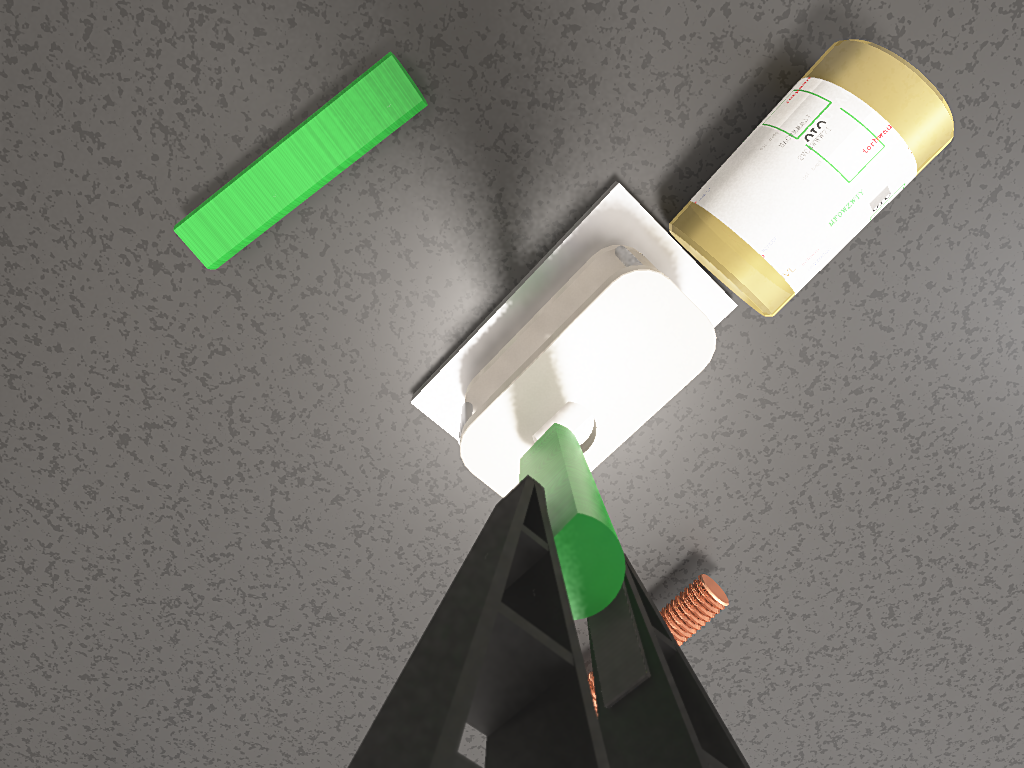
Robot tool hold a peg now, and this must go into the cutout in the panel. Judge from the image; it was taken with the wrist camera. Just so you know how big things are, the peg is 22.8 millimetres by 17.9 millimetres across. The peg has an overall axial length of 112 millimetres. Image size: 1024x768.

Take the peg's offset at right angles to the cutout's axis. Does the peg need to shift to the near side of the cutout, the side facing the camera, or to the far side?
near
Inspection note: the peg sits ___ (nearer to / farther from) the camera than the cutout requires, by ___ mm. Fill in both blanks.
Farther from, 1.0 mm
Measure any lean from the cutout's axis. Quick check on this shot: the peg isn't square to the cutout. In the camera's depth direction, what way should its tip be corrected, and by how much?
Toward the camera, 16°
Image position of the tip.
(549,452)
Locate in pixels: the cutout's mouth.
(564,431)
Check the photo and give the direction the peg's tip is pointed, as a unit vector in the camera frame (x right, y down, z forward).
[0.02, -0.10, 0.99]
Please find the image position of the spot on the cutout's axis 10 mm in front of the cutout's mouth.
(567,442)
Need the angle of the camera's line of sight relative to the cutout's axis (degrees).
27°
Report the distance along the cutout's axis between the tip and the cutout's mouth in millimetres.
13.3 mm
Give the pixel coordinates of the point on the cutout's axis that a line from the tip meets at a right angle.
(567,446)
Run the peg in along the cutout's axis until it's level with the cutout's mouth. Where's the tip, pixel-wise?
(547,436)
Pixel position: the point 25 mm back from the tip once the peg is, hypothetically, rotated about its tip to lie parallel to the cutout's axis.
(555,487)
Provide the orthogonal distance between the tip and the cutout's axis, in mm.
7.1 mm
